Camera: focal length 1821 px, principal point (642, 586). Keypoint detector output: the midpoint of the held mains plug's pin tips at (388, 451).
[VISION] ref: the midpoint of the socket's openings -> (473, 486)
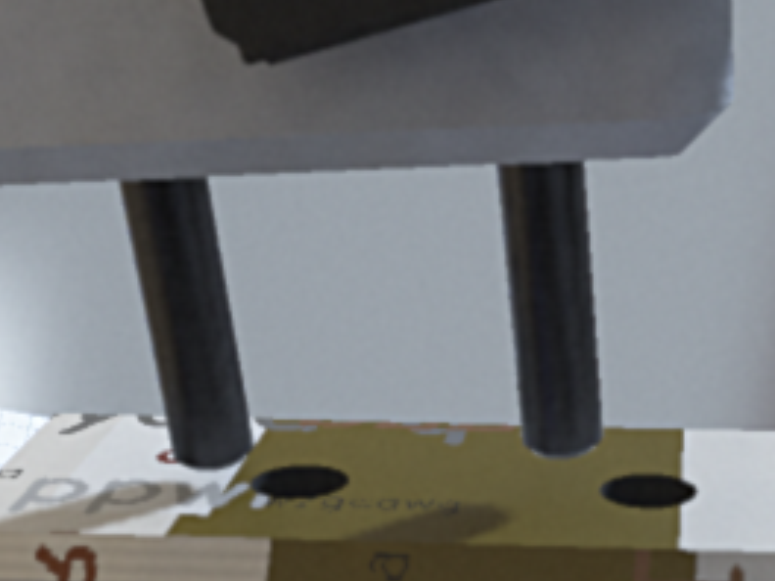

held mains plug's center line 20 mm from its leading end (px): (338, 80)
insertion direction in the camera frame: [-0.02, 0.91, 0.41]
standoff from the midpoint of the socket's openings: 1.8 mm
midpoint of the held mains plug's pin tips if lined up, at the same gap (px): (473, 455)
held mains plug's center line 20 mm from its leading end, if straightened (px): (371, 71)
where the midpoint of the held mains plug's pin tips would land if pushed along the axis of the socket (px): (389, 482)
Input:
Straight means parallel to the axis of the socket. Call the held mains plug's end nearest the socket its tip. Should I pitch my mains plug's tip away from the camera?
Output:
No.
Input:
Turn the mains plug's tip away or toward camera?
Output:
toward
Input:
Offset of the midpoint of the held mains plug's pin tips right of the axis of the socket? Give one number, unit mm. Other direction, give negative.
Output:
-4.5
